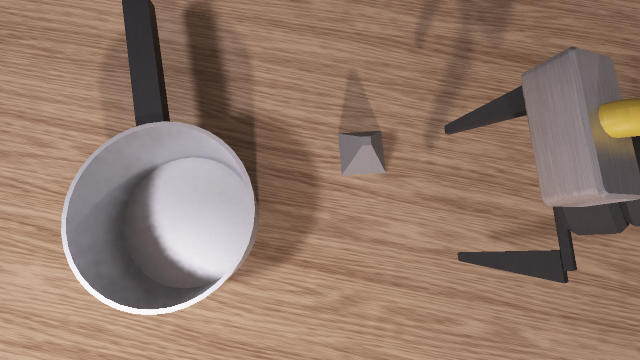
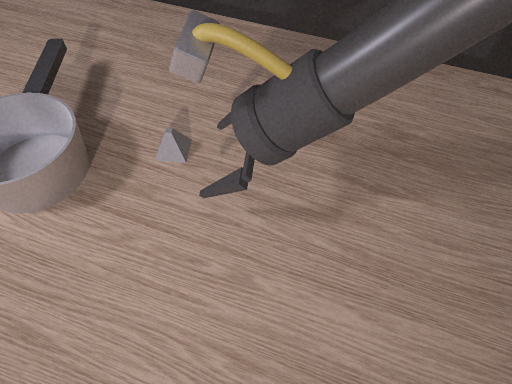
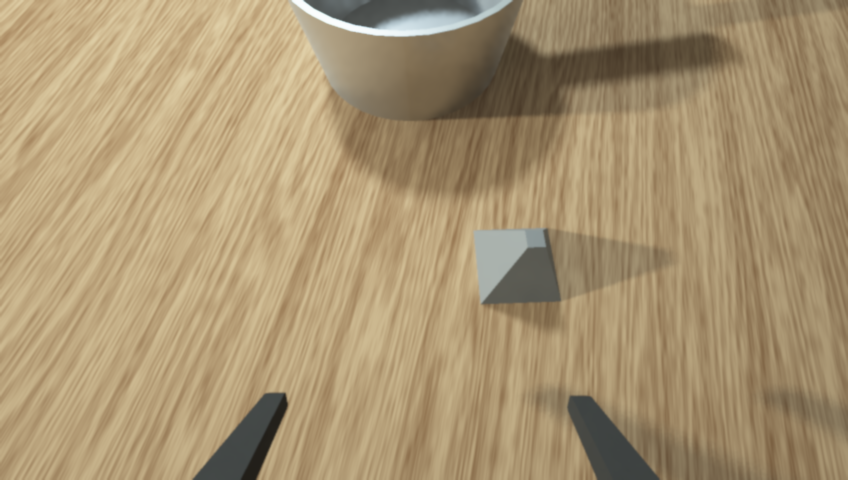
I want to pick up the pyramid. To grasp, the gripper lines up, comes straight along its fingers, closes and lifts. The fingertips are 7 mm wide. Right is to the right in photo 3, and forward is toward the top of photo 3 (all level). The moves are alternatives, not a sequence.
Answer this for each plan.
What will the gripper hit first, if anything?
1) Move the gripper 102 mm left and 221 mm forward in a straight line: The pan
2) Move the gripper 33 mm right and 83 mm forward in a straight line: Nothing
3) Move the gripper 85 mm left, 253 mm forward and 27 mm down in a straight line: The pan
